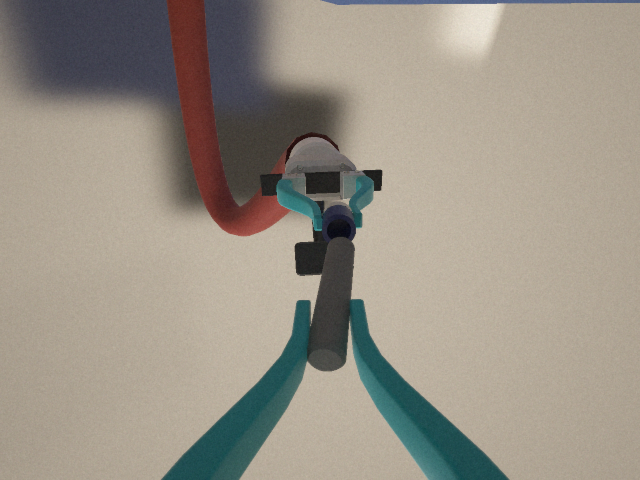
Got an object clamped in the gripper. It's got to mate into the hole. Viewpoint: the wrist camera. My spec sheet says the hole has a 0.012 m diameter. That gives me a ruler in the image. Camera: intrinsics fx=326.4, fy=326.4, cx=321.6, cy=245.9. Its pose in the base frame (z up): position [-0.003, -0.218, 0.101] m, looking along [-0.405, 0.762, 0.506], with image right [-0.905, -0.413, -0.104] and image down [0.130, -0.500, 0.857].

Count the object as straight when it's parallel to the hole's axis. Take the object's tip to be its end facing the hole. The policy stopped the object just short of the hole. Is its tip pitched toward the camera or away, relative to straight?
Its tip is pitched toward the camera.
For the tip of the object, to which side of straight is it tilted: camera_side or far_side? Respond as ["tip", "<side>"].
["tip", "camera_side"]
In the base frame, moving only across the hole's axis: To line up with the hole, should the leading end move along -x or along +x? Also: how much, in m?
+x, 0.0001 m
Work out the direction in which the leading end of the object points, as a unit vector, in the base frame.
[-0.52, 0.85, -0.04]
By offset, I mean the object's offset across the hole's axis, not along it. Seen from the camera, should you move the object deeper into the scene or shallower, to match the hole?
Deeper
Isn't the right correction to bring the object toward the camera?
No
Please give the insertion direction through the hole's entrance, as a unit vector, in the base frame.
[-0.43, 0.89, 0.12]
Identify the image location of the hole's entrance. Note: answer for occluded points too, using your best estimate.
[339, 230]
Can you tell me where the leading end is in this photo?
[341, 247]
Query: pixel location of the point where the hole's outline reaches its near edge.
[337, 219]
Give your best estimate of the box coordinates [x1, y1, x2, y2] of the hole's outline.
[326, 219, 351, 241]
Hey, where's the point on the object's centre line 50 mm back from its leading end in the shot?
[328, 336]
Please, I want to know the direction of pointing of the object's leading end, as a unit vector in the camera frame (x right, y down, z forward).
[0.13, -0.53, 0.84]
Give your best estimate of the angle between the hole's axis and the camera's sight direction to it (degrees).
21°
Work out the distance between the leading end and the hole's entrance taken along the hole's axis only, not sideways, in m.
0.0222 m
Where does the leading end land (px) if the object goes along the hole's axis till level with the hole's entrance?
[339, 228]
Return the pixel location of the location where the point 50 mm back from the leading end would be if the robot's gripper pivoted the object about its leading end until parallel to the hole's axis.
[348, 317]
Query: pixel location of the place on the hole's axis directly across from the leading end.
[340, 249]
